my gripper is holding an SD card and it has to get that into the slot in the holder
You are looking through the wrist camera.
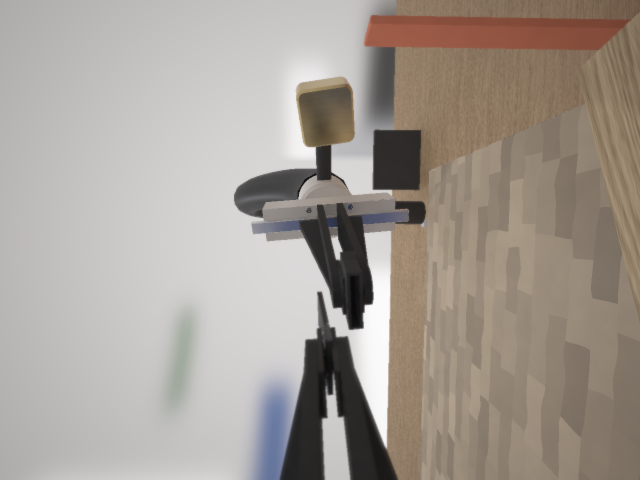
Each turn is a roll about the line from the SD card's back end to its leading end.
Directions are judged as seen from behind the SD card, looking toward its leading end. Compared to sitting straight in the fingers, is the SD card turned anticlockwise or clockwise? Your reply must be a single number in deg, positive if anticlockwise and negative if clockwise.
-3
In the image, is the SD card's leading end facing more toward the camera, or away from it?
away
